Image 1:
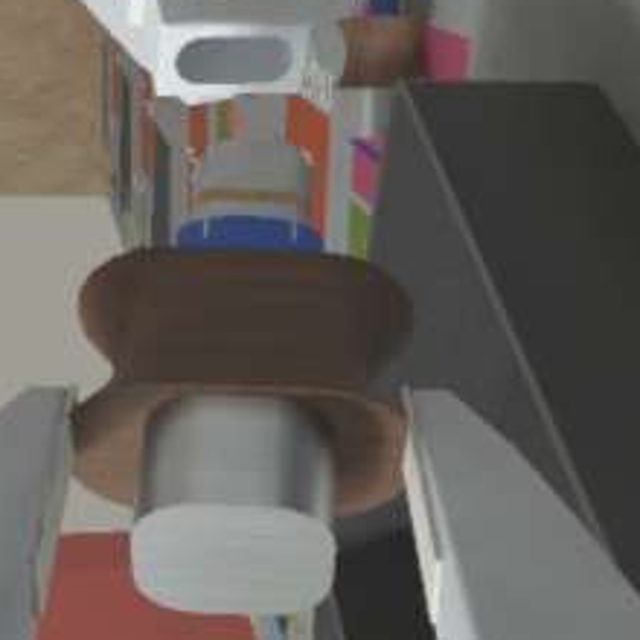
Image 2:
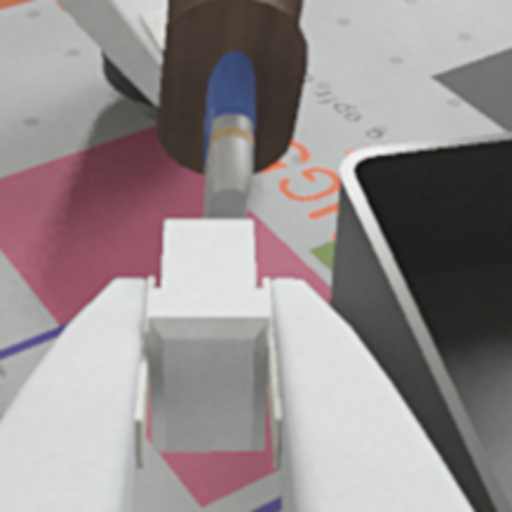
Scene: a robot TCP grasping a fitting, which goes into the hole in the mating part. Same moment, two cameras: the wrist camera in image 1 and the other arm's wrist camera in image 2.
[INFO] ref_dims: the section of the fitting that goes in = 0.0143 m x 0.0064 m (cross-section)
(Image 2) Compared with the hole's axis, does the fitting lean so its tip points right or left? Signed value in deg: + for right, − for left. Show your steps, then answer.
Tip at [227, 215]
30 mm back along its center line: [231, 80]
If it were straight, that would be at [225, 112]
The difference has a component of 6.1 px right
At about 6.09 px/mm, that's 6.1 / 6.09 = 1.0 mm
Its rear end leans asin(1.0 / 30) = 2° that way, so its tip points left
=> -2

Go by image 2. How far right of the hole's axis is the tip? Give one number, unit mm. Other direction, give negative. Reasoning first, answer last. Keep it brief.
Tip at [227, 215], hole at [208, 277]
Gap along the axis ≈ 15.1 mm
Pushed straight in, it lands at [228, 278]
Its miss has a component of 19.2 px right
Scale that way ≈ 7.26 px/mm
Offset = 19.2 / 7.26 = 2.6 mm
=> 2.6

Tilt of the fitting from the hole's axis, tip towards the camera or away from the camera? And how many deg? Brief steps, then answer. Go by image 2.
Tip at [227, 215]
30 mm back along its center line: [231, 80]
If it were straight, that would be at [225, 112]
The difference has a component of 33.2 px towards the camera
At about 5.41 px/mm, that's 33.2 / 5.41 = 6.1 mm
Its rear end leans asin(6.1 / 30) = 12° that way, so its tip points away from the camera
=> 12 deg away
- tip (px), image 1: [254, 155]
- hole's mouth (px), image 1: [235, 60]
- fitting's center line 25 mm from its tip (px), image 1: [246, 307]
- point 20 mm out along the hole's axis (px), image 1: [262, 166]
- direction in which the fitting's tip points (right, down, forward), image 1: [0.02, -0.78, 0.62]
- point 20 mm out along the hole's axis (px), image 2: [209, 195]
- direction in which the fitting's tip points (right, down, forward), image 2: [-0.01, 0.77, -0.63]
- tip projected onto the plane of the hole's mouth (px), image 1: [234, 77]
